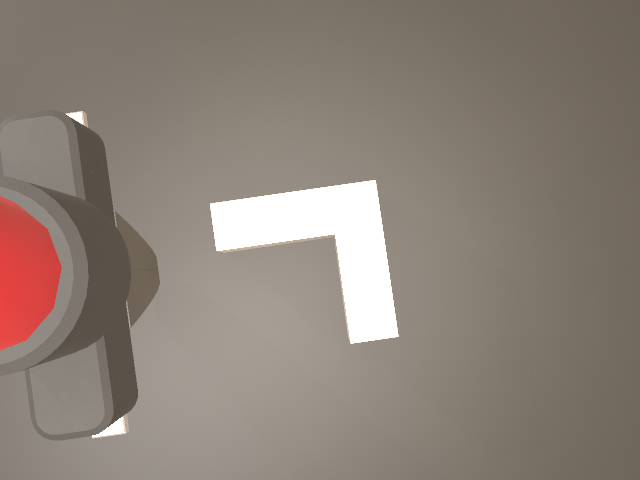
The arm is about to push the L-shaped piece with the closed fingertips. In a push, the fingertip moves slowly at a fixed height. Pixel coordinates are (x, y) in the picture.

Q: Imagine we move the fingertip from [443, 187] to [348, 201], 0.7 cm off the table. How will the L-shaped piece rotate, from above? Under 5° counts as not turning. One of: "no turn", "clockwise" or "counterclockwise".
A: counterclockwise
